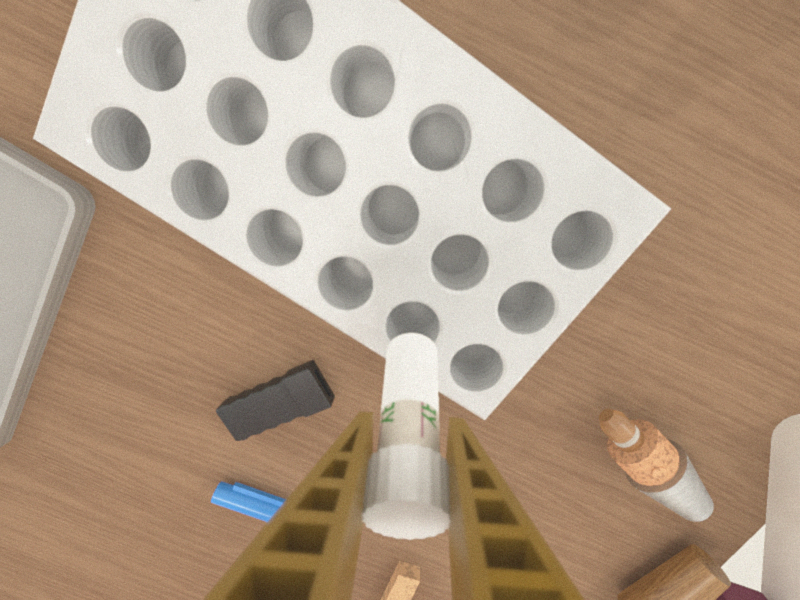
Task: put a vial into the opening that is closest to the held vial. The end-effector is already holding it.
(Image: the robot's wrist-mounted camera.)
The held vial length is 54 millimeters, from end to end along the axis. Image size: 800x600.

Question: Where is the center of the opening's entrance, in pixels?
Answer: x=412, y=328
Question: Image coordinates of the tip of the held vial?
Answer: x=411, y=349
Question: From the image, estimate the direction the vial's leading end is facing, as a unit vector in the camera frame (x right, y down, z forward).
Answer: [0.05, -0.63, 0.78]
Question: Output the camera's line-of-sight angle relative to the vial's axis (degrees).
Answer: 46
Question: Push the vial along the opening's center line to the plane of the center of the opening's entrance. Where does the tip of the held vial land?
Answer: x=413, y=332
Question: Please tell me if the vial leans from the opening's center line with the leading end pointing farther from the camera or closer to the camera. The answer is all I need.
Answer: closer
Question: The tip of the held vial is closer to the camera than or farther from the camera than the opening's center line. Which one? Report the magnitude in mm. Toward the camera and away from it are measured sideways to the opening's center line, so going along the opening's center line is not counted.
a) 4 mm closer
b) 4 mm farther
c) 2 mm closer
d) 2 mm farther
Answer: d
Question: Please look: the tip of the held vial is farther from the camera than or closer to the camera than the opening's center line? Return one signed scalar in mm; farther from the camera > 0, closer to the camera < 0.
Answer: +2
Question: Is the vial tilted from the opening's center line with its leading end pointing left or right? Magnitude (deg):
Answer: 1 degree left
